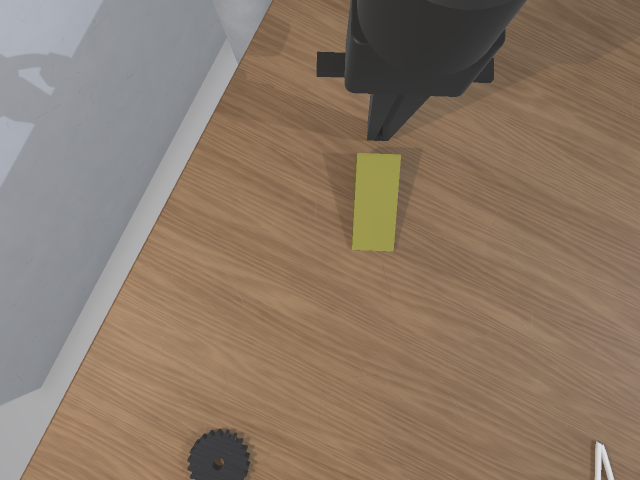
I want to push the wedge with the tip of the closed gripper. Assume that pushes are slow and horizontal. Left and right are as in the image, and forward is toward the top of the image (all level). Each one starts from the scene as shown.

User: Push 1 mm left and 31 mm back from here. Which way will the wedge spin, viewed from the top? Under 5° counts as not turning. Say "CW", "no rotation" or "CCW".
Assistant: no rotation

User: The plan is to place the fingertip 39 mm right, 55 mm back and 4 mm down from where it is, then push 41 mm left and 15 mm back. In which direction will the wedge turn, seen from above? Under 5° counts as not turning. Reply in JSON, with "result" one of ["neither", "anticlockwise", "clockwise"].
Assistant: {"result": "clockwise"}

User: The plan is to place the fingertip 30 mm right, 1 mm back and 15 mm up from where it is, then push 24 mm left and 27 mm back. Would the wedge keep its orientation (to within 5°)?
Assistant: Yes

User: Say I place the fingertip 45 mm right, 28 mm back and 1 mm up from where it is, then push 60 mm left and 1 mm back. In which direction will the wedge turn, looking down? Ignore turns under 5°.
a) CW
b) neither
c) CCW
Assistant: c

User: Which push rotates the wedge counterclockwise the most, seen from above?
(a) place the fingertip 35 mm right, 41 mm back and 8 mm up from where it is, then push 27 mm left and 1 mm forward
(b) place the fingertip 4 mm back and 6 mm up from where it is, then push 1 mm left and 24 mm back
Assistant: (a)

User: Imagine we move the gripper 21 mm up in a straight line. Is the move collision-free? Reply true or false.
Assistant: true
